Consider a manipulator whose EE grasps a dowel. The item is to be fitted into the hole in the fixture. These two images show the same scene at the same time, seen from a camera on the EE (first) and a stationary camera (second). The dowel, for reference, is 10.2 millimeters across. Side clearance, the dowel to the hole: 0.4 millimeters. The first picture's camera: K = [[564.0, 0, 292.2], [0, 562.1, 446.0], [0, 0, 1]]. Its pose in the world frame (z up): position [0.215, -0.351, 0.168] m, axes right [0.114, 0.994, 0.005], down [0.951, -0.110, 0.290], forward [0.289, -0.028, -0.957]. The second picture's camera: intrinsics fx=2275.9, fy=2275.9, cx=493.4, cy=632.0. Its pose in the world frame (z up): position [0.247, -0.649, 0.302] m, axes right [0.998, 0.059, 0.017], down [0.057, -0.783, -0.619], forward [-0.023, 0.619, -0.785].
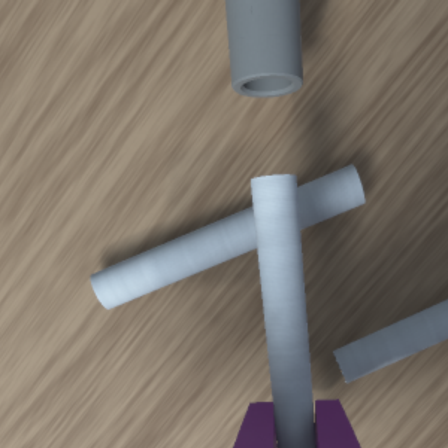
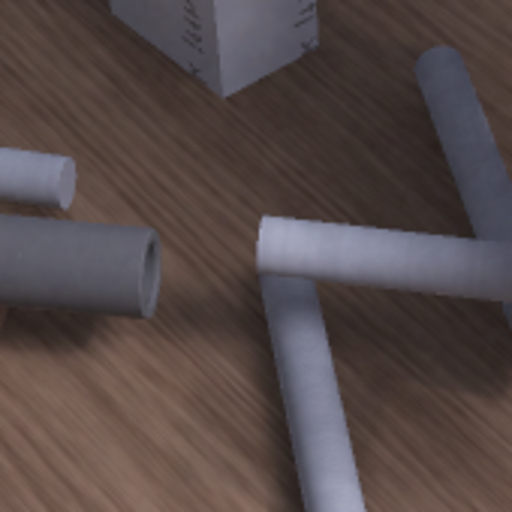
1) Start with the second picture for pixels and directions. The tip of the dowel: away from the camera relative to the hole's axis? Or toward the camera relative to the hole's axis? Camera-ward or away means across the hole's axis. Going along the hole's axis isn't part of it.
Toward
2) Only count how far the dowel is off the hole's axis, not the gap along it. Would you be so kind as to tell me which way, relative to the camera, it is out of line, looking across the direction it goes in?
Toward the camera
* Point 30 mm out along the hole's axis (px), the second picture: [318, 289]
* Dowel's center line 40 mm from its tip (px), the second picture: [488, 270]
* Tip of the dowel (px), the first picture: [273, 177]
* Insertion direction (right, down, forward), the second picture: [-0.99, -0.10, 0.06]
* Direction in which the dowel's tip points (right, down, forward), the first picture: [-0.08, -0.94, -0.34]
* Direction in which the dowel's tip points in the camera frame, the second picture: [-0.99, -0.11, 0.00]
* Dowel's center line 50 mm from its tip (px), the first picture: [292, 395]
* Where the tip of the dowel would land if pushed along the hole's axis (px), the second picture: [146, 234]
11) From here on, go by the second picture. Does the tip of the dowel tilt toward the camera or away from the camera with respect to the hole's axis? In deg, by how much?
Toward, 3 degrees
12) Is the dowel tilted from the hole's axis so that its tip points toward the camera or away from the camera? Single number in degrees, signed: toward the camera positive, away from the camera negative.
3
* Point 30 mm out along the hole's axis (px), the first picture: [276, 227]
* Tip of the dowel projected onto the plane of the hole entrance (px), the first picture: [266, 73]
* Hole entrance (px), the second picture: [152, 274]
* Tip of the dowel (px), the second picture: [261, 244]
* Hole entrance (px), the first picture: [267, 87]
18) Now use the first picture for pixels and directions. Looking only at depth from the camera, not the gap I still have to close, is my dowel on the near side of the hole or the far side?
It's on the near side.
